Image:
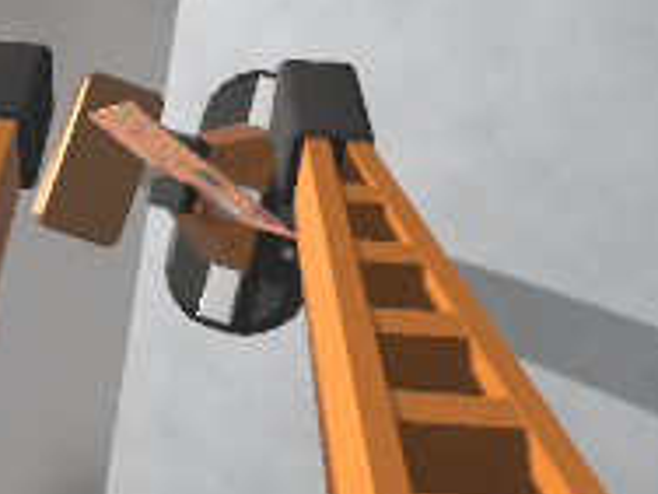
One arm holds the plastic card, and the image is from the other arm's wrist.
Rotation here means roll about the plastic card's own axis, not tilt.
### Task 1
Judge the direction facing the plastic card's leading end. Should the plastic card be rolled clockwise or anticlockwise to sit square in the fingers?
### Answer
Anticlockwise
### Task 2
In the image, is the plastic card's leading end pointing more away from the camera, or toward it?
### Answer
Toward
